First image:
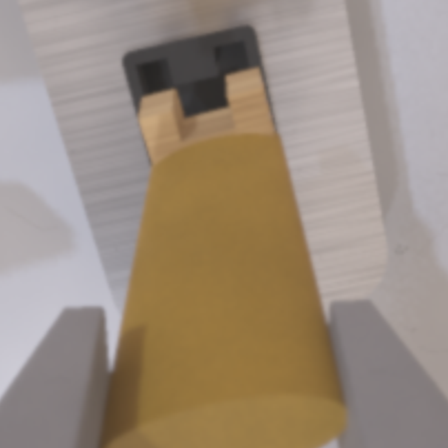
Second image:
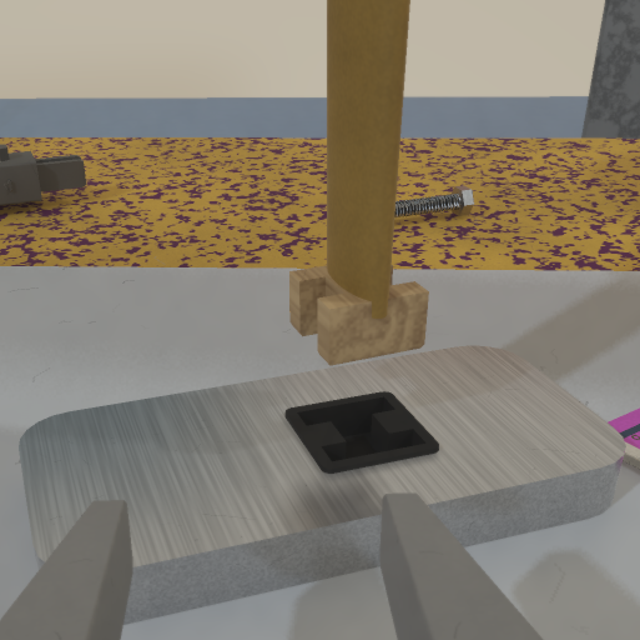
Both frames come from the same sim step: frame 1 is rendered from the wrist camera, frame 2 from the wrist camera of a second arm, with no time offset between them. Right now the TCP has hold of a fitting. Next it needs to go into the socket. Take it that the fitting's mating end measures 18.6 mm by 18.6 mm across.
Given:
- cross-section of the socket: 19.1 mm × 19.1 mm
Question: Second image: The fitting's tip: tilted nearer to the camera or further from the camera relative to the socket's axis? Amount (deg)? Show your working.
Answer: If it were straight, the fitting would be seen about 65° from end-on
It's seen about 65° from end-on
Its tail end leans 65 - 65 = 0°
=> 0 degrees
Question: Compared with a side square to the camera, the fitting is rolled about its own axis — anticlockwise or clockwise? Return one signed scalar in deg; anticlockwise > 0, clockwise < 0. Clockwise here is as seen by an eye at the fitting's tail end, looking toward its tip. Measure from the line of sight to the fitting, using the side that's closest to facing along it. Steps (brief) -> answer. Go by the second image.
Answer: Across its tip, its midline runs from (310, 345) to (397, 328)
Square to the camera, that would run from (307, 336) to (403, 337)
So it's rolled about 26° anticlockwise
=> 26
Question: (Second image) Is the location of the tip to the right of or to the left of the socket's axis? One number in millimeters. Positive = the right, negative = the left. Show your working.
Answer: Tip at (354, 337), socket at (359, 427)
Gap along the axis ≈ 18.3 mm
Pushed straight in, it lands at (351, 422)
Its miss has a component of 8.5 px to the left
Scale that way ≈ 5.14 px/mm
Offset = 8.5 / 5.14 = 1.7 mm
=> -1.7
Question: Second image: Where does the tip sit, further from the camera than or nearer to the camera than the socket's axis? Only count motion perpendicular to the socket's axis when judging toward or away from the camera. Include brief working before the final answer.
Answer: The second image: tip at (354, 337), socket at (359, 427)
The first image: tip at (215, 135), socket at (202, 104)
Let g be the gap along the axis, d the offset away from the second image's camera, and s the offset to the right in the second image
s ≈ -1.6 mm
In the second image it looks 16.7 mm out along the axis: 0.86 g + 0.51 d = 16.7
In the first image it looks 2.1 mm across the axis (right is positive): 0.98 d - 0.19 s = 2.1
Solving: g = 18.3 mm, d = 1.8 mm
=> Further
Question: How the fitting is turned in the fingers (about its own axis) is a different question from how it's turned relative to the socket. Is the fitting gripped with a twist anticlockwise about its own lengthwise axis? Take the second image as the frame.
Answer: Yes
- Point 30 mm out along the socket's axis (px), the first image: (202, 171)
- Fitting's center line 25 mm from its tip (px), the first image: (216, 199)
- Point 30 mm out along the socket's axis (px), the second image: (366, 281)
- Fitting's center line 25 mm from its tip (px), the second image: (359, 202)
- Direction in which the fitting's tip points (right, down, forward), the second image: [0.03, 0.84, 0.54]
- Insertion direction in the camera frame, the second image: [0.03, 0.84, 0.54]
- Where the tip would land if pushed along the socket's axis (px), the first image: (214, 97)
